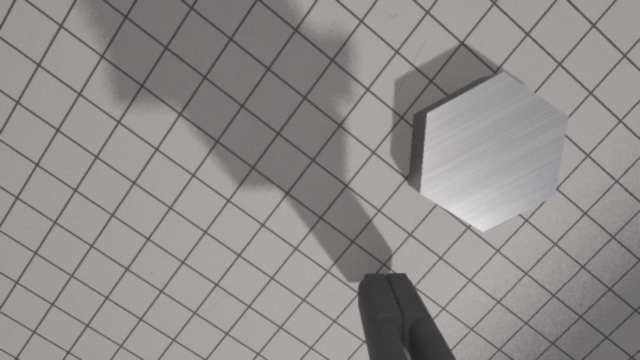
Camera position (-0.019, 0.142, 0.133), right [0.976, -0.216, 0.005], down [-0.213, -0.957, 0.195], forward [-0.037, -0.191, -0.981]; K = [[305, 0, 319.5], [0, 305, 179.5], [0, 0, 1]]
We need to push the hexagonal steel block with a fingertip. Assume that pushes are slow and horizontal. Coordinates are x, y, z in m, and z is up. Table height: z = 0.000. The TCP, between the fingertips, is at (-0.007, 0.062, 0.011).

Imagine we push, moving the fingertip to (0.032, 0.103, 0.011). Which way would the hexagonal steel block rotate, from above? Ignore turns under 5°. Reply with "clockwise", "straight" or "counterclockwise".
straight

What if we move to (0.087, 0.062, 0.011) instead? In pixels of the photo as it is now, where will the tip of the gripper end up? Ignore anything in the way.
(598, 250)

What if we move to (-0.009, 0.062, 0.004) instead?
(375, 285)
